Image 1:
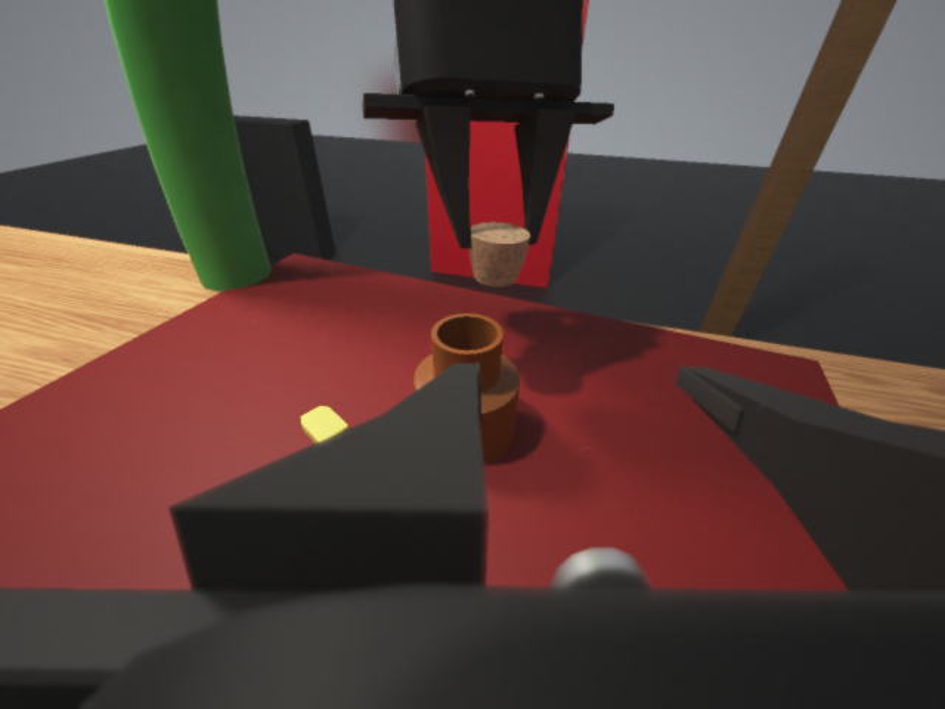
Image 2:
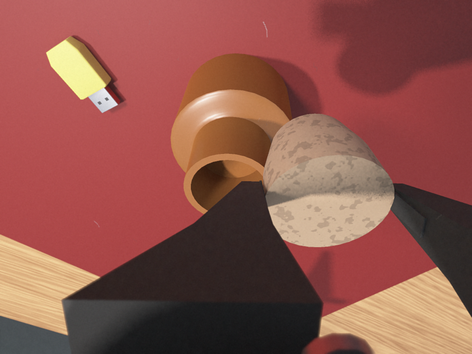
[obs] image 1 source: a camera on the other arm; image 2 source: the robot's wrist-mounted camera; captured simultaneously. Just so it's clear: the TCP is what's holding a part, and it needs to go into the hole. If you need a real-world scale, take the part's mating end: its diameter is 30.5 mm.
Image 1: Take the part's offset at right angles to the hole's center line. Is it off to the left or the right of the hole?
right
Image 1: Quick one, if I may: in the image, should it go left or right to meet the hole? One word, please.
left
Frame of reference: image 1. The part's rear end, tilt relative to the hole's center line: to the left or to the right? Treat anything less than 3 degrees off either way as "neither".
neither
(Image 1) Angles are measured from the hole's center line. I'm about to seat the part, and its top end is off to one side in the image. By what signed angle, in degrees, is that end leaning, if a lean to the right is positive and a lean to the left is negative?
2°
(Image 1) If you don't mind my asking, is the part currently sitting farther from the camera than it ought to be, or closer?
farther
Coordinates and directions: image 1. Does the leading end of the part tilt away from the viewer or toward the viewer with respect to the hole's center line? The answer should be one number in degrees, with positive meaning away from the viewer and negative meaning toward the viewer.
-1
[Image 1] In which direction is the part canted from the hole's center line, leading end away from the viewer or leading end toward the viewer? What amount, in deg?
Toward, 1 degree
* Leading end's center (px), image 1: (495, 276)
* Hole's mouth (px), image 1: (467, 332)
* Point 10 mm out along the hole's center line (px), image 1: (467, 315)
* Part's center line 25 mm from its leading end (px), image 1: (499, 233)
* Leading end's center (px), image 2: (309, 148)
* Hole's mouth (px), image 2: (228, 190)
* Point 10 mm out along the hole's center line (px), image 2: (227, 208)
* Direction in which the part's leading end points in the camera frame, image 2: [0.01, -0.64, 0.77]
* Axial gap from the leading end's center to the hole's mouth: 12.7 mm
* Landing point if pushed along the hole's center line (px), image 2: (304, 126)
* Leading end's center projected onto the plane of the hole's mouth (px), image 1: (494, 296)
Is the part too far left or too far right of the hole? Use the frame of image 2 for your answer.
right
